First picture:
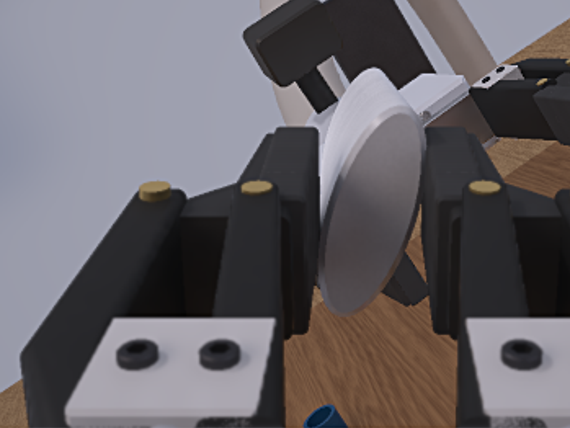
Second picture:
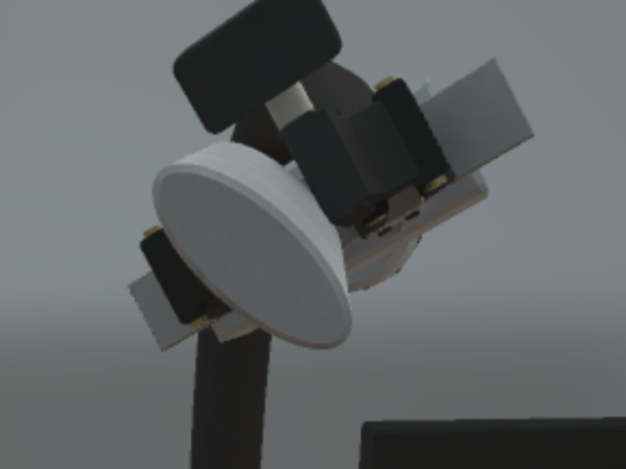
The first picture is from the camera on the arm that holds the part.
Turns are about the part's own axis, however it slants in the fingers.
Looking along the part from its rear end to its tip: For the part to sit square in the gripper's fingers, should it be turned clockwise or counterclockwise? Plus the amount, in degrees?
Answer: Counterclockwise, 18°
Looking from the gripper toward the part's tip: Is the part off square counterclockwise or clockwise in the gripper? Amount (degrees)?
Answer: Clockwise, 18°
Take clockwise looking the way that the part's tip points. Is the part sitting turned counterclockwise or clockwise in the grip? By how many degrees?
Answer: Clockwise, 18°
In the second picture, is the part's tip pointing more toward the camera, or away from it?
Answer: Toward
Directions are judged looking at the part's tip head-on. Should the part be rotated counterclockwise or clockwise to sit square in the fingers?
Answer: Clockwise
